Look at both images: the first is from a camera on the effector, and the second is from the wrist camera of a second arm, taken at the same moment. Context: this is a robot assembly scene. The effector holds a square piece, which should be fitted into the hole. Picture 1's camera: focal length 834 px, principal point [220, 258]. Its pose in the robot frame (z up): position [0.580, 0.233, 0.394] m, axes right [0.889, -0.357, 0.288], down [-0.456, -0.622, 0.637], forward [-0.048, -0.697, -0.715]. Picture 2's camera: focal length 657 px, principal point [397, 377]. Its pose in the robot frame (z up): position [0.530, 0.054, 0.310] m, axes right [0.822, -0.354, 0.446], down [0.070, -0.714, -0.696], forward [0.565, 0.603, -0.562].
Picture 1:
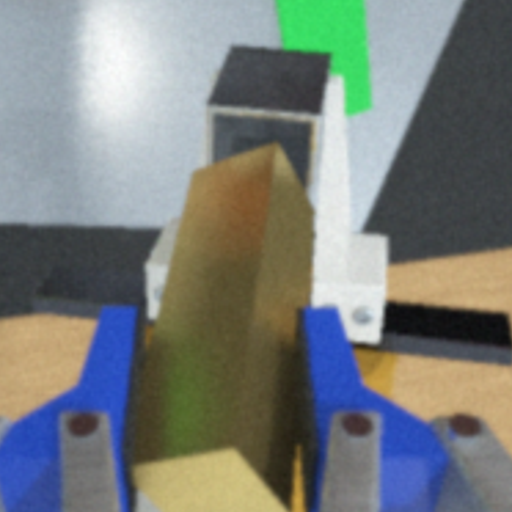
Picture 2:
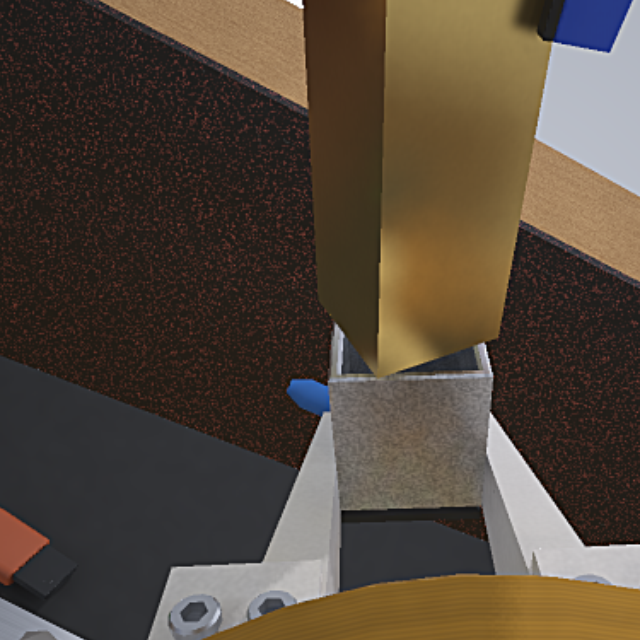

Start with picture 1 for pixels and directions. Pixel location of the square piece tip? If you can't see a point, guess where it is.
[254, 191]
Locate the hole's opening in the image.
[260, 161]
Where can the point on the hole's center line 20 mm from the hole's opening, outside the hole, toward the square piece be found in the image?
[245, 216]
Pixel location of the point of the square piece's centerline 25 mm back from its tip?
[241, 276]
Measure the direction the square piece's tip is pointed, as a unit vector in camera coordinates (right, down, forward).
[0.13, -0.70, 0.70]
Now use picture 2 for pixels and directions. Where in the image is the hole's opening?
[407, 332]
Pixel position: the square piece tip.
[405, 318]
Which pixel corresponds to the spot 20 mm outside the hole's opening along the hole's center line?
[406, 209]
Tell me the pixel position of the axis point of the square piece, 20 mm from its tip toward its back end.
[413, 191]
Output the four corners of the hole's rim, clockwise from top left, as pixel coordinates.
[345, 302], [463, 298], [478, 367], [340, 371]
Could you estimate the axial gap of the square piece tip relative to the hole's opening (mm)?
5.1
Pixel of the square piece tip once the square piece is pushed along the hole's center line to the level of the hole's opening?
[406, 347]
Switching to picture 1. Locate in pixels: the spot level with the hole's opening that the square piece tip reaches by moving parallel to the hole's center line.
[258, 177]
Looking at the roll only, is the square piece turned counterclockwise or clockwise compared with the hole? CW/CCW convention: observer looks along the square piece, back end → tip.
counterclockwise
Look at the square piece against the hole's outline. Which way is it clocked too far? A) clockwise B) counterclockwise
B
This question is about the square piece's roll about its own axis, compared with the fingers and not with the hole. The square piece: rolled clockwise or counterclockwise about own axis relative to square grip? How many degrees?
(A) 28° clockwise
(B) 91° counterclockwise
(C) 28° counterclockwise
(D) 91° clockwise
C
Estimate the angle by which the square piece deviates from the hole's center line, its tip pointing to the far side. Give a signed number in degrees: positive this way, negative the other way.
-6
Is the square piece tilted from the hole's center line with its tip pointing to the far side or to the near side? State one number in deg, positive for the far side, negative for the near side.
-6
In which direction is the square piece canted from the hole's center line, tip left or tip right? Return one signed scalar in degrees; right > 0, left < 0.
-4
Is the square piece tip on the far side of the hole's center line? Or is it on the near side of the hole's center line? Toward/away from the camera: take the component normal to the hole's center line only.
far side
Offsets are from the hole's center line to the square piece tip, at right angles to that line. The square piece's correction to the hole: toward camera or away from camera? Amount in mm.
Toward camera, 4.1 mm.
